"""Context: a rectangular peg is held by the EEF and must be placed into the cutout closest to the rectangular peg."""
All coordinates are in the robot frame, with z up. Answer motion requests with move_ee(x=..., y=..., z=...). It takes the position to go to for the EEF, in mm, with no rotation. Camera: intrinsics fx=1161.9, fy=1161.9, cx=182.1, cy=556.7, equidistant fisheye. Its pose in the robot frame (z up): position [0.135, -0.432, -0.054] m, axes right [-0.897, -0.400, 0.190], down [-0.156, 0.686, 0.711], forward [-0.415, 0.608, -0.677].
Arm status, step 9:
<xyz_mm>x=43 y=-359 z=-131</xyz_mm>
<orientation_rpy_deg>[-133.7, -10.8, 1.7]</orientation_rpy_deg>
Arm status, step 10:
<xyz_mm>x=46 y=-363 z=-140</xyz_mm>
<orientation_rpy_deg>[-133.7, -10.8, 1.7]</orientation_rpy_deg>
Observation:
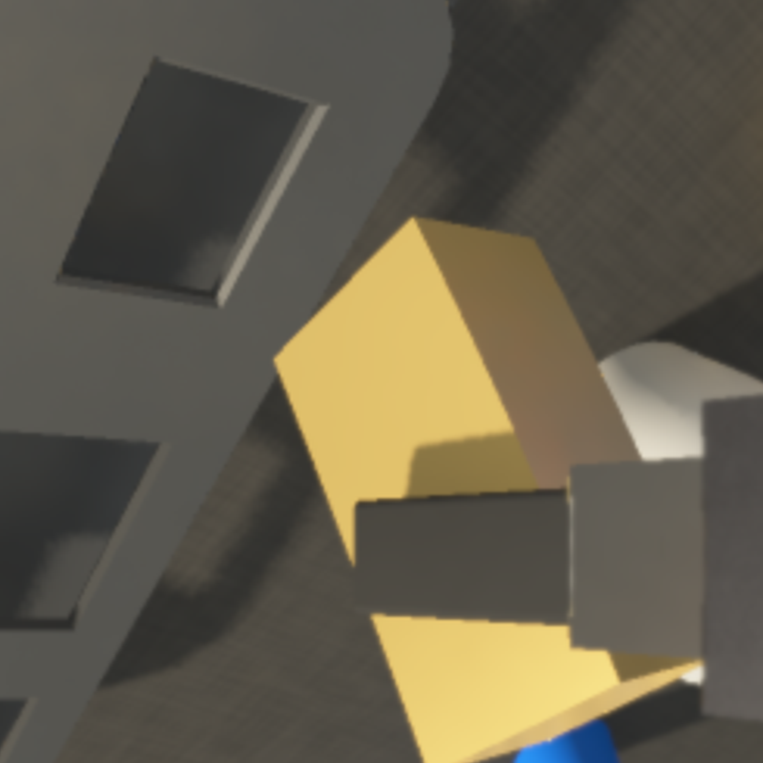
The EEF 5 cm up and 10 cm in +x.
move_ee(x=146, y=-363, z=-90)
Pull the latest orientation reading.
[-133.7, -10.8, 1.7]
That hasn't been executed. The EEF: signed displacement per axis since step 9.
x=3 y=-4 z=-9
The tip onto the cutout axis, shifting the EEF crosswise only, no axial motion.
move_ee(x=63, y=-358, z=-137)
